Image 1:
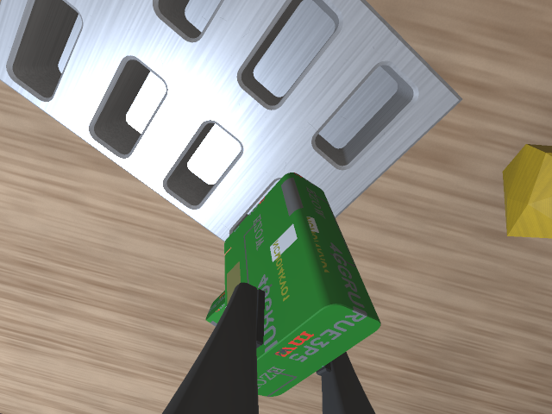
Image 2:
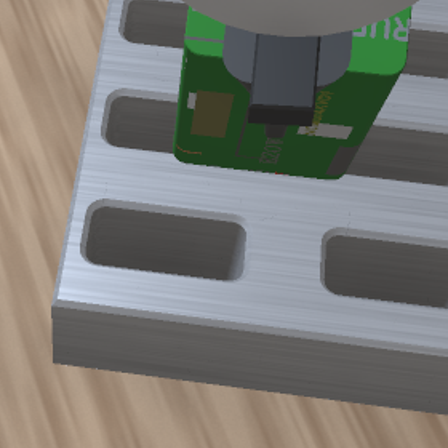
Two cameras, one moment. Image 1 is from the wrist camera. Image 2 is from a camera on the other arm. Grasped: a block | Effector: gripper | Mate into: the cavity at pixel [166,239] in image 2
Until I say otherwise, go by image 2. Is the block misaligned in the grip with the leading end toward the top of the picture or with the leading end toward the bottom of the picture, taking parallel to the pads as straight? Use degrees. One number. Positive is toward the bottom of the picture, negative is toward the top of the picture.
-6

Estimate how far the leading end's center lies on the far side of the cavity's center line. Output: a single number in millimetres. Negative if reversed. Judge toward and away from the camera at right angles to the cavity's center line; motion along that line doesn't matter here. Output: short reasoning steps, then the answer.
Image 2: leading end at (261, 135), cavity at (166, 239)
Image 1: leading end at (272, 220), cavity at (268, 219)
Let g be the gap along the axis, d the offset away from image 2's camera, and s the offset to the right in image 2
s ≈ 21.5 mm
In image 2 it looks 31.5 mm out along the axis: 0.6 g + 0.8 d - 0.05 s = 31.5
In image 1 it looks -0.1 mm out along the axis: 0.49 g - 0.41 d - 0.77 s = -0.1
Solving: g = 41.6 mm, d = 9.5 mm
Answer: 9.5

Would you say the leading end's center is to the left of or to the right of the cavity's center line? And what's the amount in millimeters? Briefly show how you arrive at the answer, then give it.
Leading end at (261, 135), cavity at (166, 239)
Gap along the axis ≈ 41.5 mm
Pushed straight in, it lands at (239, 227)
Its miss has a component of 69.2 px to the right
Scale that way ≈ 3.22 px/mm
Offset = 69.2 / 3.22 = 21.5 mm
Answer: right, 21.5 mm

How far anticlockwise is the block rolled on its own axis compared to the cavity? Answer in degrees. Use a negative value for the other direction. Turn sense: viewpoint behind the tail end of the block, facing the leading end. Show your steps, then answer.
Across its leading end, its midline runs from (175, 125) to (349, 145)
Matched to the cavity, that would run from (175, 125) to (349, 145)
So it's rolled about 0°
Answer: 0

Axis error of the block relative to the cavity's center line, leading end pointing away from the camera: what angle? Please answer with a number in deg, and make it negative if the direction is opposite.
19

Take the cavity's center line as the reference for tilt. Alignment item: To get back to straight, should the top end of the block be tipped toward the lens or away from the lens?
The top end should be tipped 19° away from the lens.
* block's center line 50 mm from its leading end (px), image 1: (293, 324)
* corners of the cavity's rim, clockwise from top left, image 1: (280, 177), (311, 202), (258, 256), (228, 234)
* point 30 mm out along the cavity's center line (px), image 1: (260, 247)
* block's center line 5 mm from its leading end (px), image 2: (264, 127)
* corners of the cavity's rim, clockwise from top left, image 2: (93, 201), (248, 220), (243, 279), (83, 259)
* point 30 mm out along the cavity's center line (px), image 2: (175, 176)
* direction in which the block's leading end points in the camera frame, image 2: [0.04, 0.16, 0.99]
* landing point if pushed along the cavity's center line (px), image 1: (281, 184)
